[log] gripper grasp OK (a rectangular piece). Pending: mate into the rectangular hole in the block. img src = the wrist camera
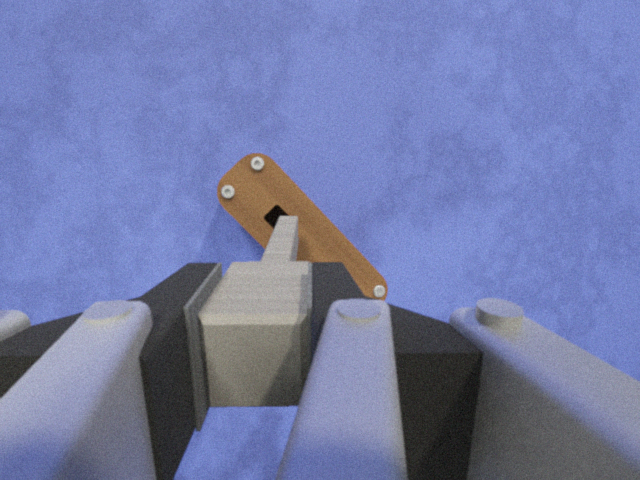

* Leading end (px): (288, 230)
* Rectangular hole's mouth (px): (280, 221)
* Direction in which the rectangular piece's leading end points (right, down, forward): [-0.01, -0.25, 0.97]
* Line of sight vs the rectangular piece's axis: 15 deg
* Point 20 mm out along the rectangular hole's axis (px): (285, 225)
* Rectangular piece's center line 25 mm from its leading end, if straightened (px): (297, 238)
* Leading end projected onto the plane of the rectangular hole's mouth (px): (286, 228)

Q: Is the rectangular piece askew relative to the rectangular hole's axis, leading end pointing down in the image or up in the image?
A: Up

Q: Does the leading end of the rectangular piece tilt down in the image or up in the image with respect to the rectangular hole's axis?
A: Up

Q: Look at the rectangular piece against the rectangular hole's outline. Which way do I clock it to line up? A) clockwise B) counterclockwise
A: B

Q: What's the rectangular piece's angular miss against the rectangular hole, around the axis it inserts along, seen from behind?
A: 43 degrees clockwise

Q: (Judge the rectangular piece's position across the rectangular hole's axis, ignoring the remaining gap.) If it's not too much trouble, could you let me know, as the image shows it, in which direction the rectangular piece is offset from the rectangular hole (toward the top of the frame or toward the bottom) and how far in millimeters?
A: Toward the bottom of the frame, 3 mm

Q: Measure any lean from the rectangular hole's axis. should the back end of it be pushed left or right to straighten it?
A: right

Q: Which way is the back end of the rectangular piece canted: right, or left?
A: It's canted left.
